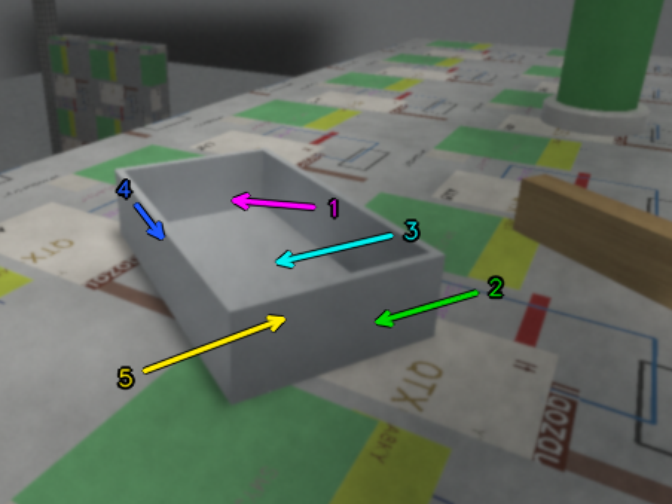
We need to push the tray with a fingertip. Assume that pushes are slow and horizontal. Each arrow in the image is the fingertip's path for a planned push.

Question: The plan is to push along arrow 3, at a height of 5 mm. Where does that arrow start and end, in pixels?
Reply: From (390, 235) to (278, 262)

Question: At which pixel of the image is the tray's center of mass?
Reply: (253, 252)

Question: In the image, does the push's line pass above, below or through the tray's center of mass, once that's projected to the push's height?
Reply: Through it

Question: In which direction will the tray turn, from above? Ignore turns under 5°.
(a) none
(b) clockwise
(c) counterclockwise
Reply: a
